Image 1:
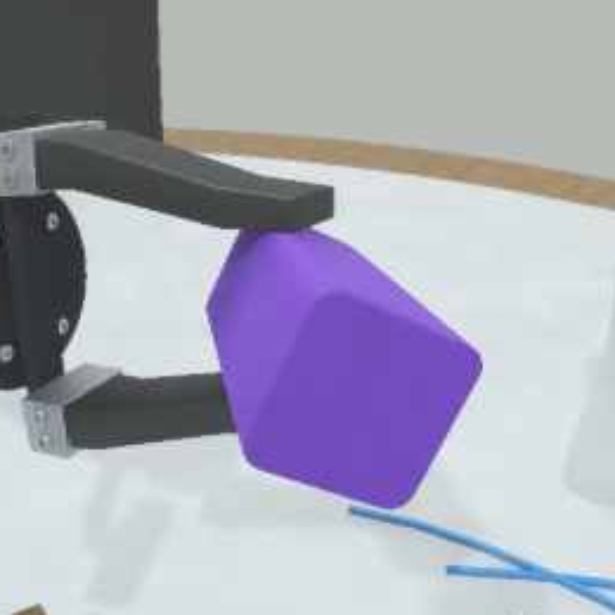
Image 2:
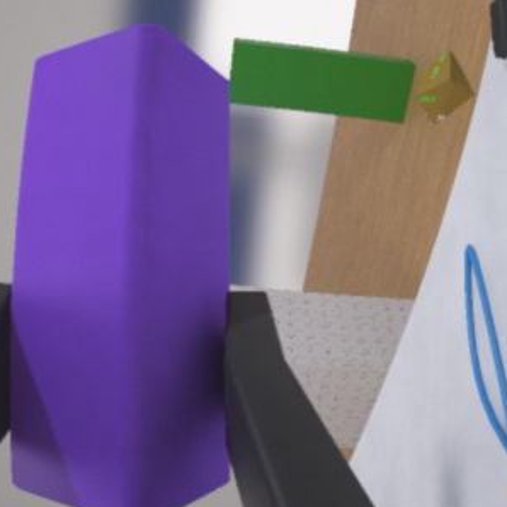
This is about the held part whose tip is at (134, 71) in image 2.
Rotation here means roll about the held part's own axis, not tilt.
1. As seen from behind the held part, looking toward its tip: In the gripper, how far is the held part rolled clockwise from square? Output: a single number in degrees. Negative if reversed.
-26

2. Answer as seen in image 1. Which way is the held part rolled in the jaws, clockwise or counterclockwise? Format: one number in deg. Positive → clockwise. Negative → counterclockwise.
26

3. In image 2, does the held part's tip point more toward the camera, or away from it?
Away
